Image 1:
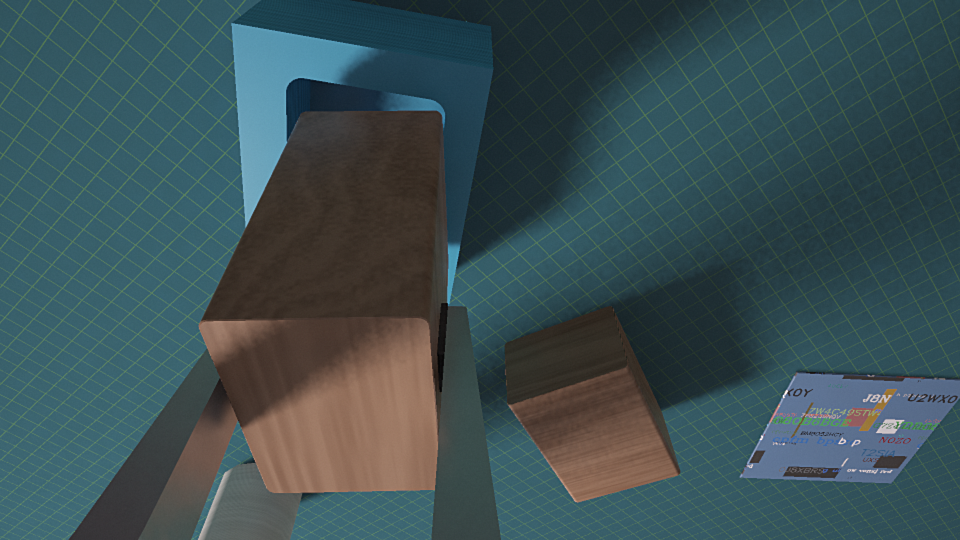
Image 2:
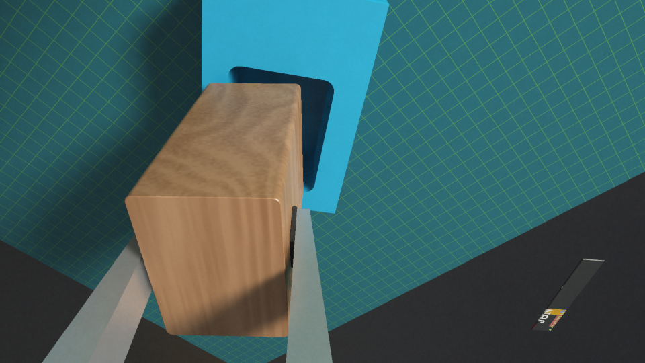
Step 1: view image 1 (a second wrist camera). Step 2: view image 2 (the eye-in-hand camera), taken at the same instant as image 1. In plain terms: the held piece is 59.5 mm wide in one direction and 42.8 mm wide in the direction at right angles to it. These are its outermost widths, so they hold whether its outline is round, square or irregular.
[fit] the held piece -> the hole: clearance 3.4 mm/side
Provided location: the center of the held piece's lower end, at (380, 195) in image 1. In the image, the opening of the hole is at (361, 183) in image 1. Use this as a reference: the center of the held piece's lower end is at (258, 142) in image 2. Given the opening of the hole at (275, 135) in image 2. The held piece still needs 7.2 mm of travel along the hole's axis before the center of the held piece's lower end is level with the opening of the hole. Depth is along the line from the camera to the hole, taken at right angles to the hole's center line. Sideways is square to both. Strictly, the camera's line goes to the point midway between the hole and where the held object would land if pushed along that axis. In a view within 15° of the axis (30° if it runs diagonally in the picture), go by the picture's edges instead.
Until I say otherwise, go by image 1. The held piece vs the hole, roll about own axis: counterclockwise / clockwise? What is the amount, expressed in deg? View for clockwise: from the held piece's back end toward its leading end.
counterclockwise, 10°
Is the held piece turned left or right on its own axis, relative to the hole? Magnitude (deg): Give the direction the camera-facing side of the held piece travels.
left, 10°
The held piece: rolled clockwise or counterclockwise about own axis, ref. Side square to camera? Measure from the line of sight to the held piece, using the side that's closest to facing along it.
counterclockwise
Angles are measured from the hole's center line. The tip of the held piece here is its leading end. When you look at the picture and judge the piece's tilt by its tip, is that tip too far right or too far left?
The tip is too far left.
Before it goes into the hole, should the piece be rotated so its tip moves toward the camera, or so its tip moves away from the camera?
It should be rotated so its tip moves away from the camera.
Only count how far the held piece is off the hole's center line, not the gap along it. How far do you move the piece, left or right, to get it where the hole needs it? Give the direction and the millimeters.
7 mm left
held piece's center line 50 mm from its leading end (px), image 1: (361, 296)
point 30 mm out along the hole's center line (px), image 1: (345, 231)
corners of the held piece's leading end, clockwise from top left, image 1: (298, 111), (442, 109), (448, 264), (330, 266)
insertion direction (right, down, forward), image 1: [0.00, -0.59, 0.80]
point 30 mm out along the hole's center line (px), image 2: (269, 169)
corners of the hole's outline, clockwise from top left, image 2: (228, 64), (336, 82), (312, 193), (223, 180)
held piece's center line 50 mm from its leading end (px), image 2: (239, 201)
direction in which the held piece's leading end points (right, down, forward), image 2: [0.02, -0.55, 0.83]
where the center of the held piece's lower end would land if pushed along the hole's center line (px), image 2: (260, 134)
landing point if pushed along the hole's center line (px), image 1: (383, 184)
